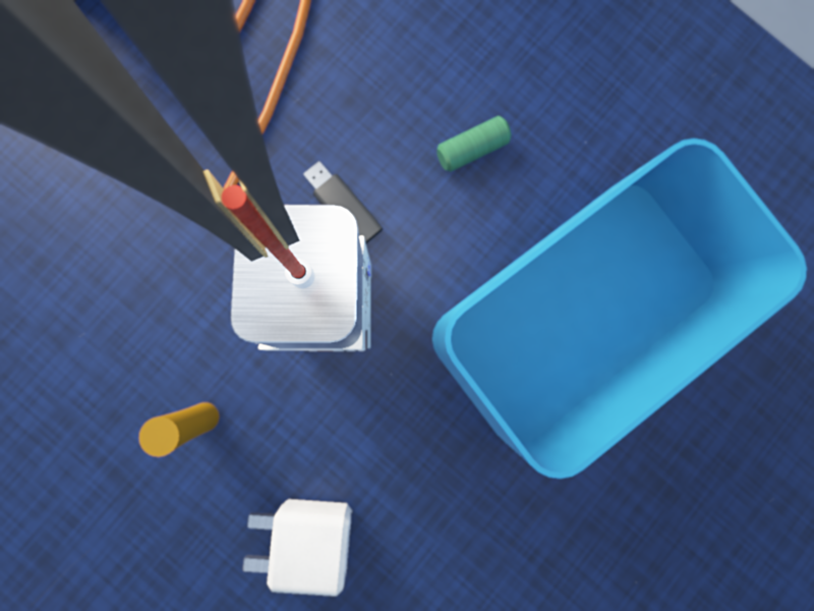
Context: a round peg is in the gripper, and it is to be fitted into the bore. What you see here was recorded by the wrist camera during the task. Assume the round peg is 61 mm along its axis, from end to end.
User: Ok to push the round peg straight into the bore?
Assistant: Yes. It's lined up and straight, so guide it straight in.
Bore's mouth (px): (298, 271)
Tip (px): (298, 271)
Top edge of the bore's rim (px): (298, 263)
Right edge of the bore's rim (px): (306, 271)
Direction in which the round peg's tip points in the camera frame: [-0.04, 0.15, 0.99]
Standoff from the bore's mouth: 0.2 mm
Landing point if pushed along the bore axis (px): (298, 271)
